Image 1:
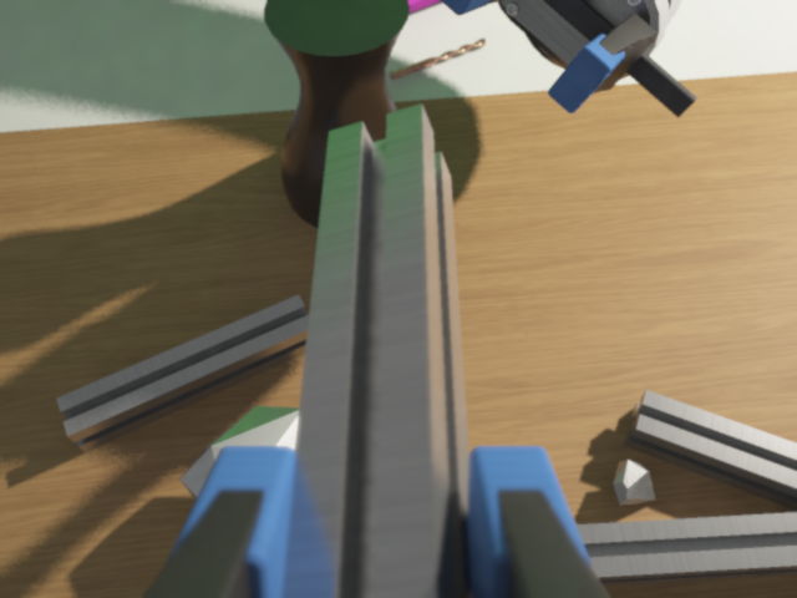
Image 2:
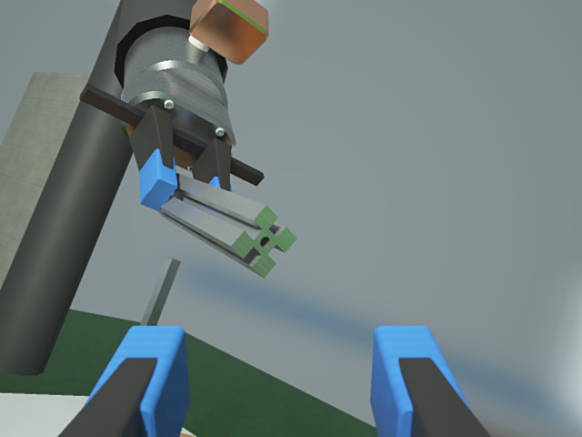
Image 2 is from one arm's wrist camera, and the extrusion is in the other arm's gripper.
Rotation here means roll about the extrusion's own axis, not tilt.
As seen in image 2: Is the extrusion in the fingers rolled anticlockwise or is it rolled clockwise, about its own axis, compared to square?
clockwise
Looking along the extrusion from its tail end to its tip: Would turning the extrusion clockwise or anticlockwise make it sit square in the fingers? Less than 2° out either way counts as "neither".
clockwise
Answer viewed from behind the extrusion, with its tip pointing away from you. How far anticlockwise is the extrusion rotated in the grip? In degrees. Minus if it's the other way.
+20
